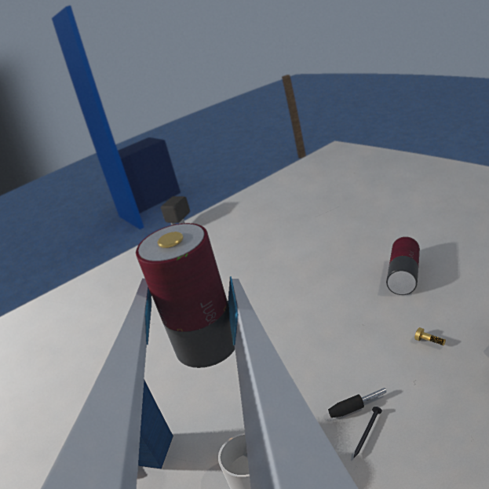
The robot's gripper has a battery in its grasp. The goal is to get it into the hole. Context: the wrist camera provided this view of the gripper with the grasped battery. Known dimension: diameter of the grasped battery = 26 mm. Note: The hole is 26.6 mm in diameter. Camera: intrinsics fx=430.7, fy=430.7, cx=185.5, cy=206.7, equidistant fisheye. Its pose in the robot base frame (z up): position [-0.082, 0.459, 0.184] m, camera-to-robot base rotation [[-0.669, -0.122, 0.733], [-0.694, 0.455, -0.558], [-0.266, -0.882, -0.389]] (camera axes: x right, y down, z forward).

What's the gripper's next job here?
It's lined up and straight, so push it straight in.

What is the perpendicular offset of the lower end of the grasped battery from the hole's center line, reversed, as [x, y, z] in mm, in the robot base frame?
[0.0, -0.1, 0.0]

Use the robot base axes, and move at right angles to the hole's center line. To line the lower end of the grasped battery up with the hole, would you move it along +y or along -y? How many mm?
0.1 mm -y

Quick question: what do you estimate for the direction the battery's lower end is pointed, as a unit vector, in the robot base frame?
[0.00, -0.01, -1.00]

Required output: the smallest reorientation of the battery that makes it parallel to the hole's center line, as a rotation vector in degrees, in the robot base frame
[1, 0, 0]
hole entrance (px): (244, 454)
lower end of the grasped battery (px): (206, 345)
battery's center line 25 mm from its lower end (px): (190, 297)
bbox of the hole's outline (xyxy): [220, 434, 269, 474]
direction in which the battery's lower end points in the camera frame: [0.27, 0.88, 0.40]
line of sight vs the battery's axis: 48°
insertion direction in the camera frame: [0.27, 0.88, 0.39]
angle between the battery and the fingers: 90°
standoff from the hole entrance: 85.0 mm
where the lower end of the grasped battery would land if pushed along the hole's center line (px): (244, 454)
